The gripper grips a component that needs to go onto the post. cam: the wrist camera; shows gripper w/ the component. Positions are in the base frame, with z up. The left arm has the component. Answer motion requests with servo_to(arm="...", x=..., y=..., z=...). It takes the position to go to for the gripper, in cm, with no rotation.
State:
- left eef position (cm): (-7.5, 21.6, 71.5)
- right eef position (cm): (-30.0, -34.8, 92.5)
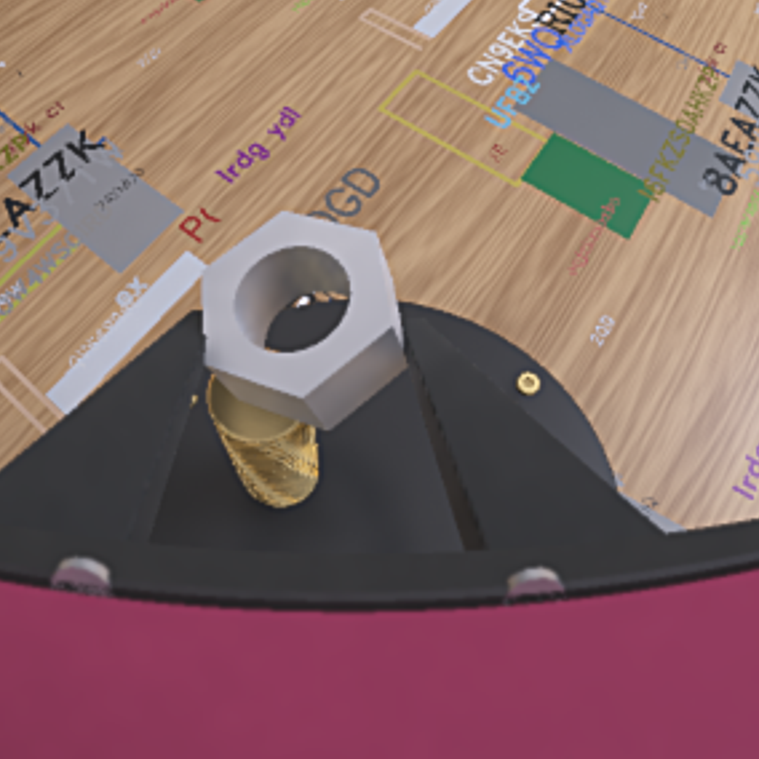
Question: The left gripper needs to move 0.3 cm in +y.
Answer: servo_to(arm="left", x=-7.5, y=21.9, z=71.5)
